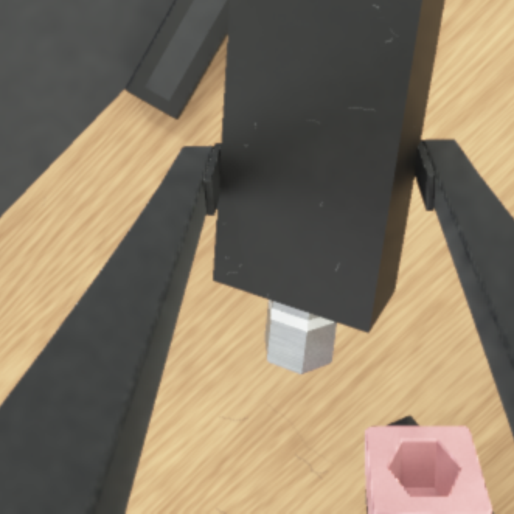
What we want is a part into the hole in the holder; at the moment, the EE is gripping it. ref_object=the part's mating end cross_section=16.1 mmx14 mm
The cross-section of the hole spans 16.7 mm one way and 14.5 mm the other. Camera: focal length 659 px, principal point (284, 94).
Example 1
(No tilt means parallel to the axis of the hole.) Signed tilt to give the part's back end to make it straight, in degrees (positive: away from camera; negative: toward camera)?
-8°
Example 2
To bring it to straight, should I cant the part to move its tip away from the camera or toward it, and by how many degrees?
Tip away from the camera, 8°
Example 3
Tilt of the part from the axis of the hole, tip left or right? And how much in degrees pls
Left, 8°
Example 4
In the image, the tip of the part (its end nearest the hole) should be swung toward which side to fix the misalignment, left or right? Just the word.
right
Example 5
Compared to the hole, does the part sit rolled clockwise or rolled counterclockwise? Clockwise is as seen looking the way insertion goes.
Clockwise
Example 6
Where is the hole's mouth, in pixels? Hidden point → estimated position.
(424, 466)
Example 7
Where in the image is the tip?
(297, 352)
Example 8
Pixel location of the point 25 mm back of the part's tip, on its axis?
(309, 246)
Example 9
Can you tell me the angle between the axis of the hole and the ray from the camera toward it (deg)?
41°
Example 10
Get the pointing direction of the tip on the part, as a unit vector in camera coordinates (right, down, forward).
[-0.10, 0.97, 0.22]
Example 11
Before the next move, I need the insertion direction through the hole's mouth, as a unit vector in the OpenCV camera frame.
[0.05, 0.94, 0.34]
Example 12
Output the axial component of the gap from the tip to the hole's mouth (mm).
33.7 mm
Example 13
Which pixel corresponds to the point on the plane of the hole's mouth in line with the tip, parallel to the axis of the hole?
(302, 466)
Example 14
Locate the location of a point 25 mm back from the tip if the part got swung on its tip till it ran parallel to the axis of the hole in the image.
(292, 254)
